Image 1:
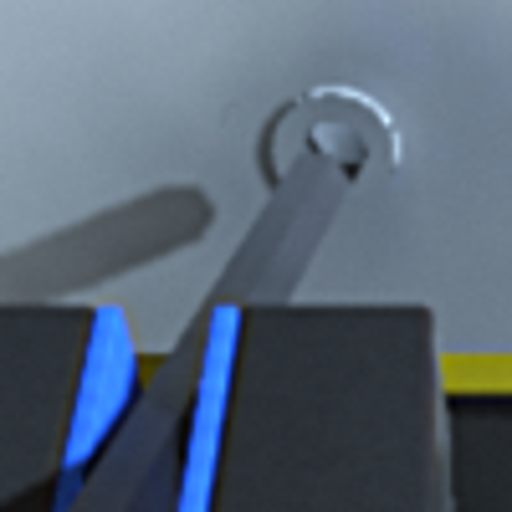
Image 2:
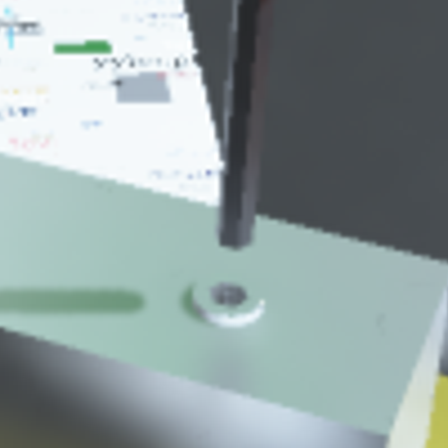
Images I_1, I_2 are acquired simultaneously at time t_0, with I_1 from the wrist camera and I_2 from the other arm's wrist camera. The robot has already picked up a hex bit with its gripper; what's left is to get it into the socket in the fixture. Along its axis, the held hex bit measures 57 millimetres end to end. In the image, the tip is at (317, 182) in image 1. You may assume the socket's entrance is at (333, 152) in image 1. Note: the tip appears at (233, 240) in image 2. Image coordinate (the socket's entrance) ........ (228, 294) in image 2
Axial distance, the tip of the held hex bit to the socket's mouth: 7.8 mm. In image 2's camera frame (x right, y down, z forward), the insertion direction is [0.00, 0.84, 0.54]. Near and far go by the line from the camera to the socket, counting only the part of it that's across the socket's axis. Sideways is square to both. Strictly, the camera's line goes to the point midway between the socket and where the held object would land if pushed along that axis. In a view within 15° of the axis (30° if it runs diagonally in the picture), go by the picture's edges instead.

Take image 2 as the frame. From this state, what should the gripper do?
It's lined up and straight, so slide it straight in.
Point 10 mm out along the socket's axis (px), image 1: (309, 193)
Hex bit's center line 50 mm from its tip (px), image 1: (133, 497)
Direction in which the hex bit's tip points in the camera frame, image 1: [0.00, -0.32, 0.95]
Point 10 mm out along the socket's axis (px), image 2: (233, 224)
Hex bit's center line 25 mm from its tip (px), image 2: (249, 50)
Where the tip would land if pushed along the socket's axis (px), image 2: (229, 294)
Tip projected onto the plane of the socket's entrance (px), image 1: (335, 151)
